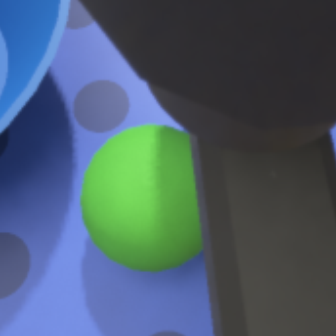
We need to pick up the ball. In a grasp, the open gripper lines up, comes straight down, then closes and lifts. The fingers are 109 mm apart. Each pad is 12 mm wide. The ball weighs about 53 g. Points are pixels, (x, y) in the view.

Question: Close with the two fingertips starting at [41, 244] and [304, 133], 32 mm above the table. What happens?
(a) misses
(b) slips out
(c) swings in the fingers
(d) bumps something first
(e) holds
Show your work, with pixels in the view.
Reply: Way in: clear.
The fingers overlap it by 23 mm from their tips.
Width at the pads: 53 mm
Once gripped, the pads press on it about 10° from head-on.
Weight: about 53 g
Center of mass: [152, 196], 2 mm horizontally from the middle of where it's gripped
The pads can hold that.
Answer: e
